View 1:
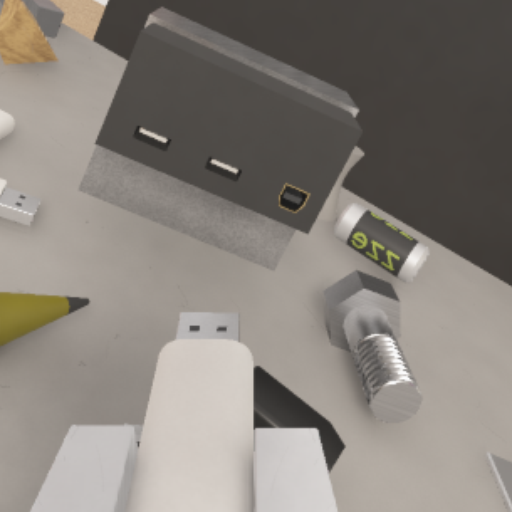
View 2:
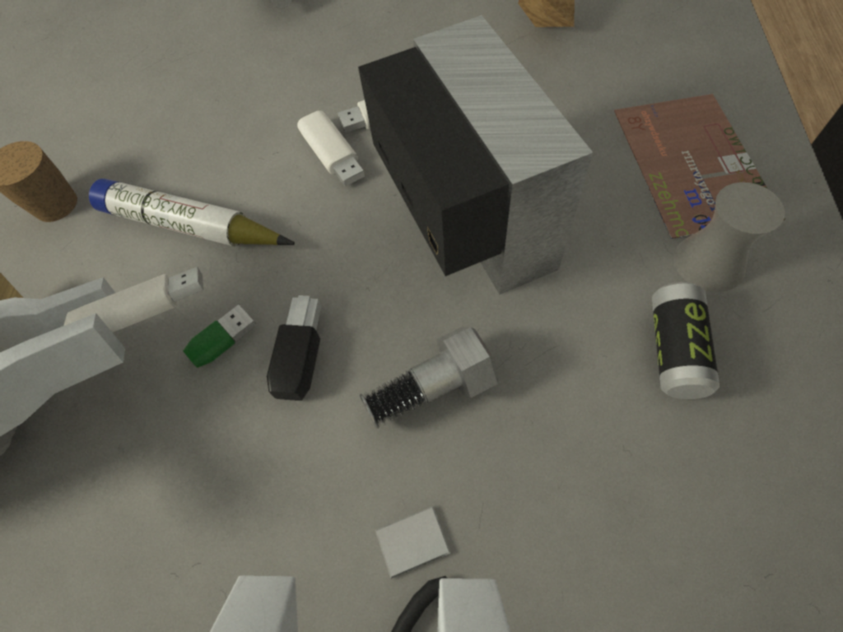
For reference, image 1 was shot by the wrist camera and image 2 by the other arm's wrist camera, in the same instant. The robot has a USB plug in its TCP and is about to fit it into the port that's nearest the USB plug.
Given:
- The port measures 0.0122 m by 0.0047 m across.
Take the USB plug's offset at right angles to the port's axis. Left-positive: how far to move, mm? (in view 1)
1 mm
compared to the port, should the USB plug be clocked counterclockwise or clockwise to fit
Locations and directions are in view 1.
clockwise
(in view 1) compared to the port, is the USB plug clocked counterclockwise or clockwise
counterclockwise
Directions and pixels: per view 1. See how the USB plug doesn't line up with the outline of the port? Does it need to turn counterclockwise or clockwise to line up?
clockwise
